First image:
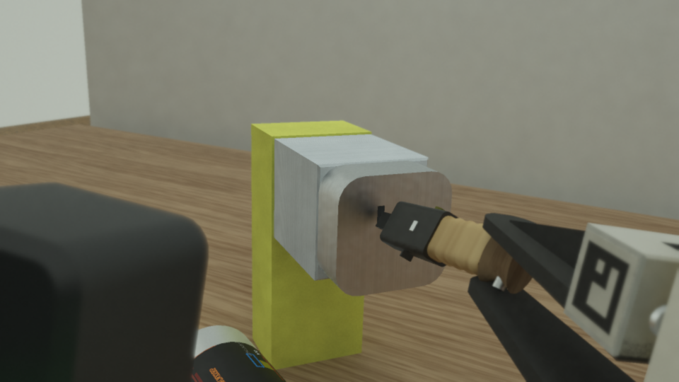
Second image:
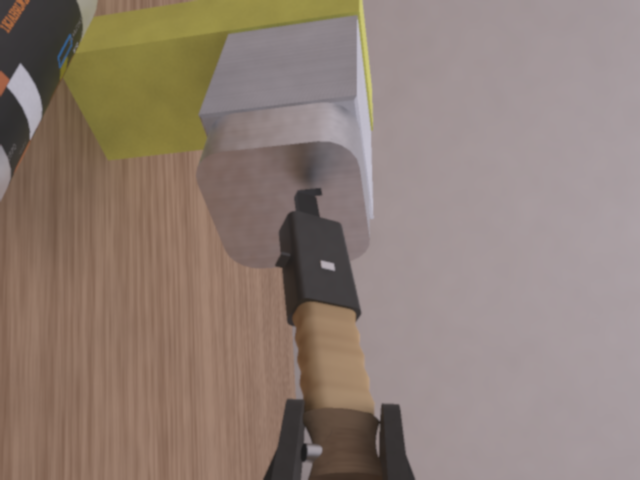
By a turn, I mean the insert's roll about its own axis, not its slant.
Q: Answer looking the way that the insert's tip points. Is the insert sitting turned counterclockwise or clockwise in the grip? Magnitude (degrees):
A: clockwise, 25°
